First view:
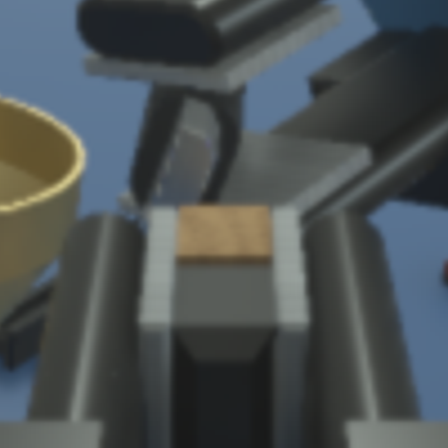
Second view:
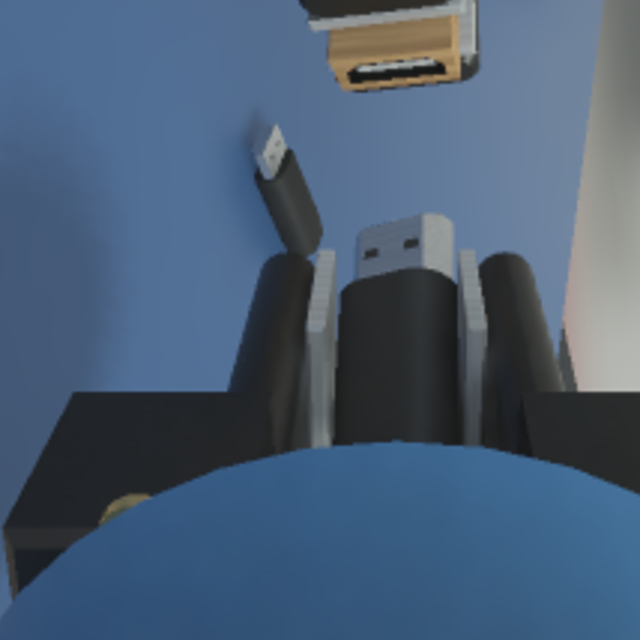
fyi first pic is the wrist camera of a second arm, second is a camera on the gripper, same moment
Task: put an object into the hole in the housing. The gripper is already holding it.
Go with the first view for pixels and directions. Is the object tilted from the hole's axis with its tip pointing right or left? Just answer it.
Left
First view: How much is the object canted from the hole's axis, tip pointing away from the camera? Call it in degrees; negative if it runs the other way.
0
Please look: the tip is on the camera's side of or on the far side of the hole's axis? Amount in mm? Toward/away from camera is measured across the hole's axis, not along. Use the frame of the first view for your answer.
Far side, 0.2 mm
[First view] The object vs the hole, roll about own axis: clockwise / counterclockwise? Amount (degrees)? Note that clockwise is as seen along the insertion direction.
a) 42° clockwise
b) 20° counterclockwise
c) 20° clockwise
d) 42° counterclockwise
b
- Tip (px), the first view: (179, 193)
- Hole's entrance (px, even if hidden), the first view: (224, 294)
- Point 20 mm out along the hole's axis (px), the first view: (224, 203)
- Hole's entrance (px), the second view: (395, 70)
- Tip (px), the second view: (400, 226)
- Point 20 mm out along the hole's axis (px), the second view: (393, 195)
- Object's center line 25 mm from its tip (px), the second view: (395, 407)
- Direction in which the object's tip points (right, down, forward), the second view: [0.02, -0.84, 0.54]
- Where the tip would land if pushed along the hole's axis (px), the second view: (401, 87)
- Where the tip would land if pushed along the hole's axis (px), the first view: (173, 294)
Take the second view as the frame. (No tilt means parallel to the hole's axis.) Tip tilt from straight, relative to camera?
2° away from the camera.
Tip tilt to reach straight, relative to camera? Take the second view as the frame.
2° toward the camera.
